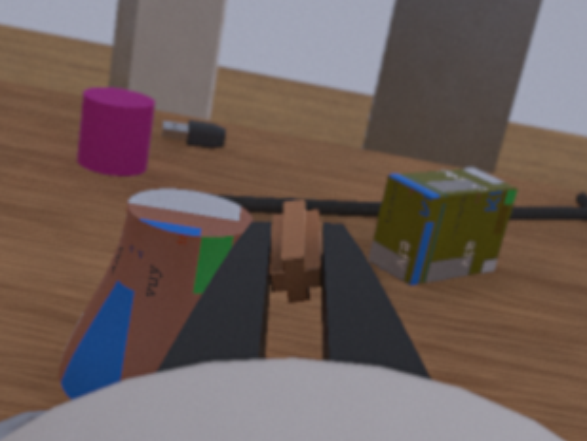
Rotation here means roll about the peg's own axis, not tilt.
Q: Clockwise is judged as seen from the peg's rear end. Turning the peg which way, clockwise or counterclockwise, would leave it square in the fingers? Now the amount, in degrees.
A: clockwise, 8.8°

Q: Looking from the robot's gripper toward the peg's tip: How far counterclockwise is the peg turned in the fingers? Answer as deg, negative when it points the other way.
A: 8.8

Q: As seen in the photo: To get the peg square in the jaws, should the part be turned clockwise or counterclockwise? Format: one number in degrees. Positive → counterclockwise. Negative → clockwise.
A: -8.8
